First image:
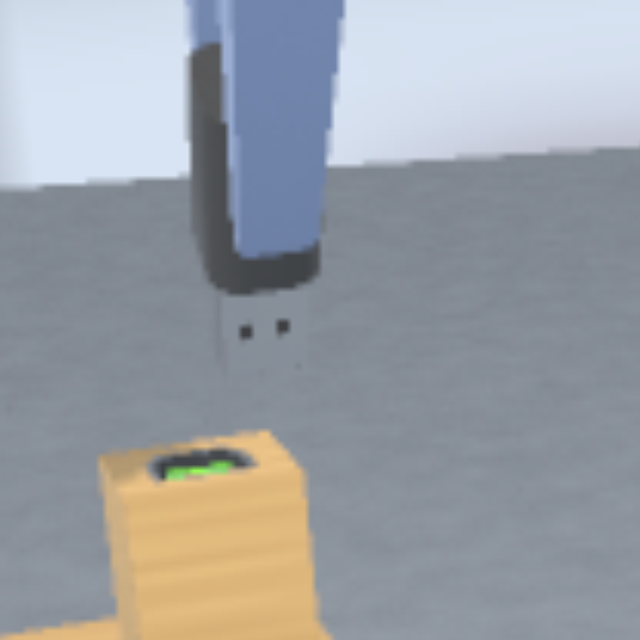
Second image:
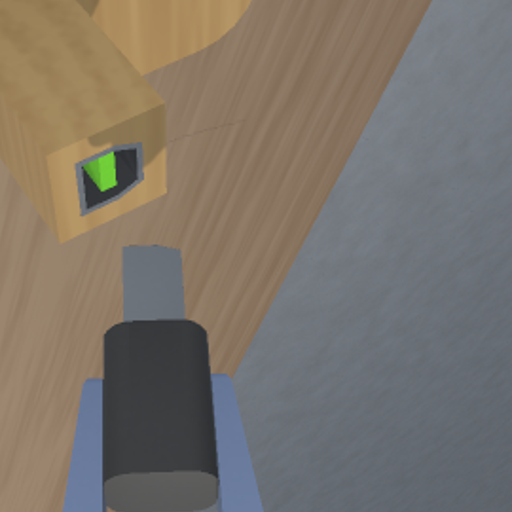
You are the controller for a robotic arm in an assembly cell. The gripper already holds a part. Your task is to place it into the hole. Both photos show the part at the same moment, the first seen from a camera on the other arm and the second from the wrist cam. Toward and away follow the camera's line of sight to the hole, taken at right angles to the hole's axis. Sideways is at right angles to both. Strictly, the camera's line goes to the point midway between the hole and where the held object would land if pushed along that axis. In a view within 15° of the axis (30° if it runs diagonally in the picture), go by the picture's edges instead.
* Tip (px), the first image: [256, 349]
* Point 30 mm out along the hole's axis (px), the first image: [164, 151]
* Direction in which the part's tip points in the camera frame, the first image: [-0.03, 0.67, 0.75]
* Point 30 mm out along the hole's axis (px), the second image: [244, 347]
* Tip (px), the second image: [152, 263]
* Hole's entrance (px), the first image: [198, 463]
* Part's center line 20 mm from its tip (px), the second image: [157, 401]
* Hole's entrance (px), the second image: [110, 175]
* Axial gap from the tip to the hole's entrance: 10.3 mm
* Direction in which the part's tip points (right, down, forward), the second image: [-0.03, -0.80, 0.60]
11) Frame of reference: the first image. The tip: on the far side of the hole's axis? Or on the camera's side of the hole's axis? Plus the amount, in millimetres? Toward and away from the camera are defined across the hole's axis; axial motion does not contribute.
0.9 mm to the far side
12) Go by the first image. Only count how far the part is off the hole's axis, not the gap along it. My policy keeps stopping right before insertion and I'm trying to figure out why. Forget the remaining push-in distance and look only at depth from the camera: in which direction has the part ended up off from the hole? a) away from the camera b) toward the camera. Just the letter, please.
a
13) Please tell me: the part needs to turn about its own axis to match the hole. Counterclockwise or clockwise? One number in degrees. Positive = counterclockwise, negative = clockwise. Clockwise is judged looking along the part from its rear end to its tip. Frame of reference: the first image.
0
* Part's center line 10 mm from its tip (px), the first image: [256, 268]
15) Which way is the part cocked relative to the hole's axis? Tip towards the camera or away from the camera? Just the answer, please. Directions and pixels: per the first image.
Away
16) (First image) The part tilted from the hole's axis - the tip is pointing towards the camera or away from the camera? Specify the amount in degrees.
29° away
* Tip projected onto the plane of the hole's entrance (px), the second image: [112, 210]
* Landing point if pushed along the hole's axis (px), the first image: [267, 453]
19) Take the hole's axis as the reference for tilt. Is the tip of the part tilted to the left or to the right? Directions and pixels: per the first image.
The tip is tilted to the left.
